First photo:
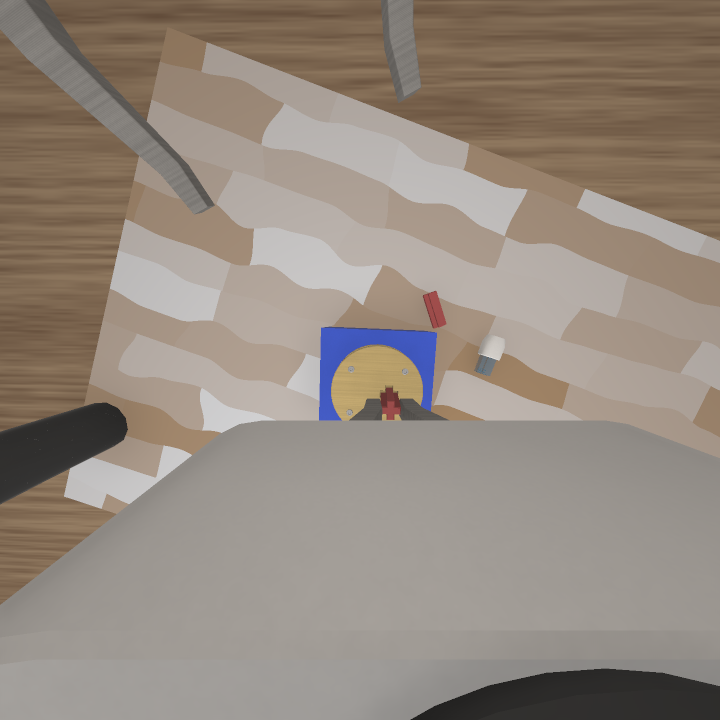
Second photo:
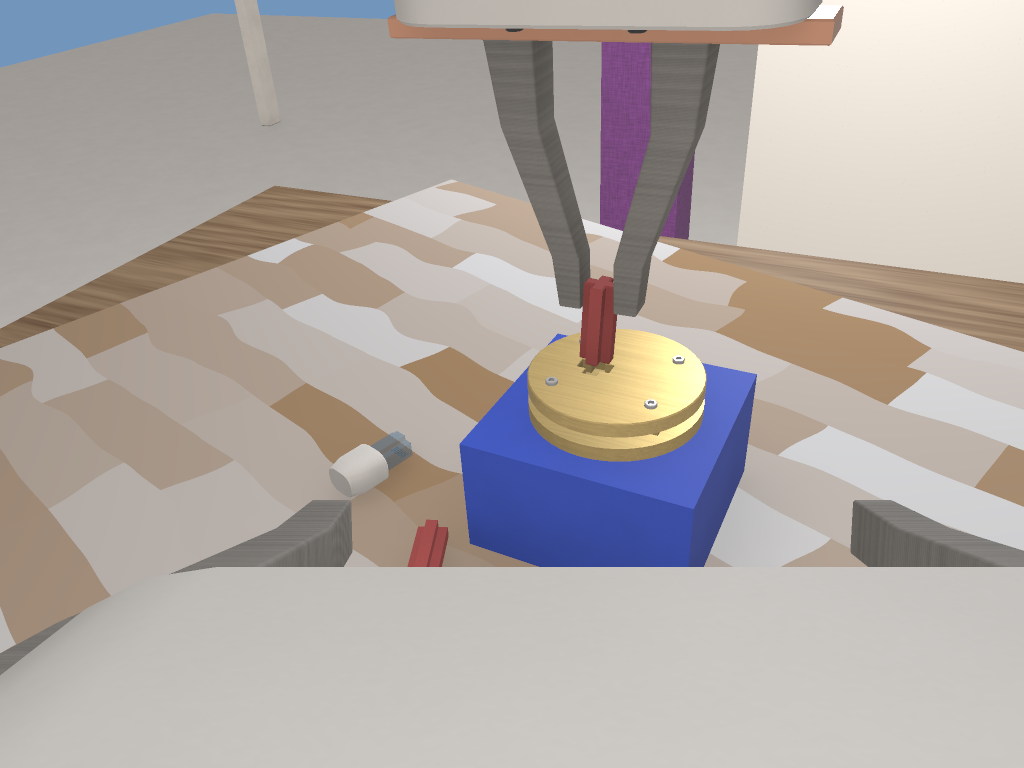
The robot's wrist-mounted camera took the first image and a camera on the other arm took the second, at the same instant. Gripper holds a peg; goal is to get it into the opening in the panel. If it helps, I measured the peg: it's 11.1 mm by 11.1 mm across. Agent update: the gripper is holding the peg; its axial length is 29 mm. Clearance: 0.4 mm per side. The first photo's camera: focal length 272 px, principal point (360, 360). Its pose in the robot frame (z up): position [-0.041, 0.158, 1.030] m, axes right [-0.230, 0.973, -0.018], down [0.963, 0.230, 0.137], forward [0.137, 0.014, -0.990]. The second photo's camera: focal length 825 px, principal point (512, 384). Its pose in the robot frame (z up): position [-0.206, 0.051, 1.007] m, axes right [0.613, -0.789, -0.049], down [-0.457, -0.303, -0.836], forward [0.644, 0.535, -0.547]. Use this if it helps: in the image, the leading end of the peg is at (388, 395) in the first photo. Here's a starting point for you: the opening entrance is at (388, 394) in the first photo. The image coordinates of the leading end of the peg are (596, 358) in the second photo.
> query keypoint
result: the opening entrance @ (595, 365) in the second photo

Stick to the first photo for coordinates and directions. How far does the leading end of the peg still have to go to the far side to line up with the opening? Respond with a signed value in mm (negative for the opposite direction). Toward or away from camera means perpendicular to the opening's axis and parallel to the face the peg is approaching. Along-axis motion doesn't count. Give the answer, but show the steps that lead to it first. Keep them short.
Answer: The first photo: tip at (388, 395), opening at (388, 394)
The second photo: tip at (596, 358), opening at (595, 365)
Let g be the gap along the axis, d the offset away from the first photo's camera, and s the offset to the right in the first photo
s ≈ -0.3 mm
In the first photo it looks 0.7 mm out along the axis: 0.27 g + 0.96 d = 0.7
In the second photo it looks 2.5 mm out along the axis: 0.85 g + 0.53 d + 0.01 s = 2.5
Solving: g = 3.0 mm, d = -0.1 mm
Answer: 0.1
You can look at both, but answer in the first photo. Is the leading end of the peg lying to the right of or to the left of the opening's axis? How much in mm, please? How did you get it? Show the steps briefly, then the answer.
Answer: Tip at (388, 395), opening at (388, 394)
Gap along the axis ≈ 3.0 mm
Pushed straight in, it lands at (388, 394)
Its miss has a component of 0.4 px left
Scale that way ≈ 1.5 px/mm
Offset = 0.4 / 1.5 = 0.3 mm
Answer: Left, 0.3 mm
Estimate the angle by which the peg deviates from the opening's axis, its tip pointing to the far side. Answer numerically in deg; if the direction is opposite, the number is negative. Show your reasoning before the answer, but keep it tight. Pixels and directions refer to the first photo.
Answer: If it were straight, the peg would be seen about 16° from end-on
It's seen about 17° from end-on
Its back end leans 17 - 16 = 1° to the far side, so its tip points to the near side
Answer: -1
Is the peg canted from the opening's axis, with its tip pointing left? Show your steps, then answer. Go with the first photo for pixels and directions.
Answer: Tip at (388, 395)
20 mm back along its center line: (390, 405)
If it were straight, that would be at (391, 404)
The difference has a component of 2.0 px left
At about 1.72 px/mm, that's 2.0 / 1.72 = 1.2 mm
Its back end leans asin(1.2 / 20) = 3° that way, so its tip points right
Answer: No
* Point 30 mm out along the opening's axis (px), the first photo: (393, 408)
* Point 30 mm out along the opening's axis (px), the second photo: (596, 289)
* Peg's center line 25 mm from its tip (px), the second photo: (601, 294)
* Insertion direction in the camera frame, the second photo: [0.05, 0.84, 0.55]
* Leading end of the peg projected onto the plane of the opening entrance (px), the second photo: (596, 365)
